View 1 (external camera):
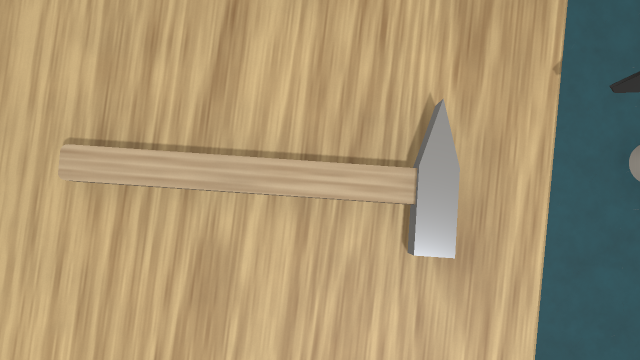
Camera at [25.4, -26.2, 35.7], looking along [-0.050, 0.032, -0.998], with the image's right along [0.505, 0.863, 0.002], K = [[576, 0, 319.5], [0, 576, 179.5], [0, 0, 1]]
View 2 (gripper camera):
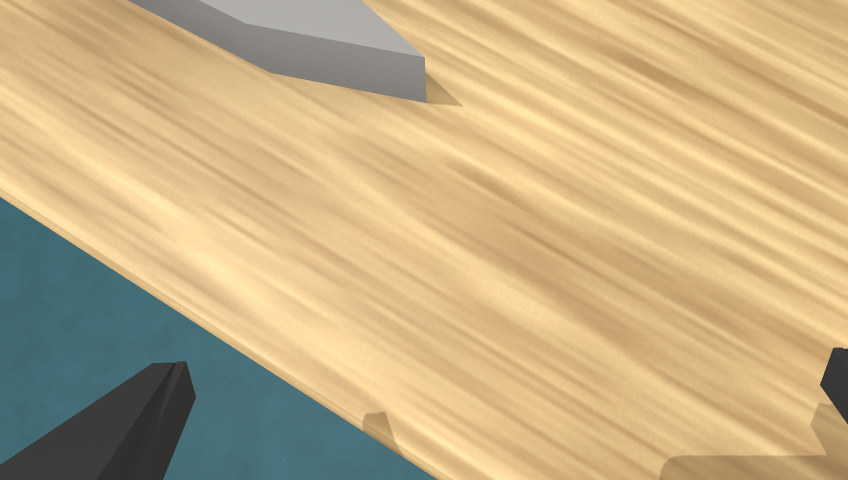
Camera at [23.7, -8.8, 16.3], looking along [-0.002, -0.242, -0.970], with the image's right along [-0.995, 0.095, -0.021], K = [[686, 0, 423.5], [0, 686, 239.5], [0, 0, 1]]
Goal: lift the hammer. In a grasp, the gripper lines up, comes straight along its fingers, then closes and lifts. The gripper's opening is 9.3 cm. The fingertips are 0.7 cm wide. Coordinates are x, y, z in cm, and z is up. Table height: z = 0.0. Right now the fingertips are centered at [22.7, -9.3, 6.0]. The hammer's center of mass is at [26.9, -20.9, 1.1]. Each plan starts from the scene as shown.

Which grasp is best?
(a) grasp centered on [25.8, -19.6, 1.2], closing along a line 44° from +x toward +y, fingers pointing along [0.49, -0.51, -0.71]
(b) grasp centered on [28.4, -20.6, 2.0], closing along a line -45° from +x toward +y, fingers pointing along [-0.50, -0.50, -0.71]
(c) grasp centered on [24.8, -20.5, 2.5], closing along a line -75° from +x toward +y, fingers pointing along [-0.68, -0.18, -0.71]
(a)

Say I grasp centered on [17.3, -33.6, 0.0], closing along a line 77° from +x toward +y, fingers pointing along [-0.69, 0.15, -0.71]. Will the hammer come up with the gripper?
No

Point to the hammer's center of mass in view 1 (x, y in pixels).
[408, 190]

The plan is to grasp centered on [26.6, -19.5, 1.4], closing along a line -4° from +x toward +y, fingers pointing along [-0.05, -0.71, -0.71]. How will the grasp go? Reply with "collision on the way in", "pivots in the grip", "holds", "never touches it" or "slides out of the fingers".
holds

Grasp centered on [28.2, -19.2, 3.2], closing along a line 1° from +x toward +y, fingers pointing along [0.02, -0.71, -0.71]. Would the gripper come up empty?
Yes.

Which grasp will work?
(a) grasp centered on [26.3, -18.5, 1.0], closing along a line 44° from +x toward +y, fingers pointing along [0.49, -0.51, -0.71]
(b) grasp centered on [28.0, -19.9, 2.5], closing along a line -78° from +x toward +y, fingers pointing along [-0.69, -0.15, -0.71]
(a)
